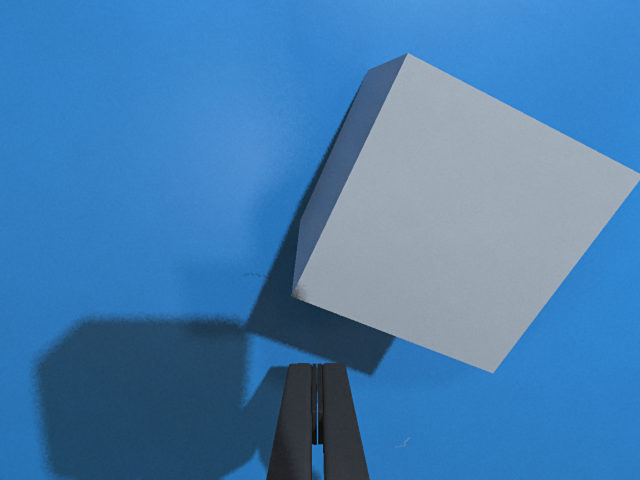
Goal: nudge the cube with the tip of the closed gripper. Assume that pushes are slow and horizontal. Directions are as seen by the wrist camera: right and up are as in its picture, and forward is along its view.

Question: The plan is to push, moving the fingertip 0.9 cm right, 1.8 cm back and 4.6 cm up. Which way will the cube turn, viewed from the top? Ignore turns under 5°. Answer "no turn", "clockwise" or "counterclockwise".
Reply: clockwise
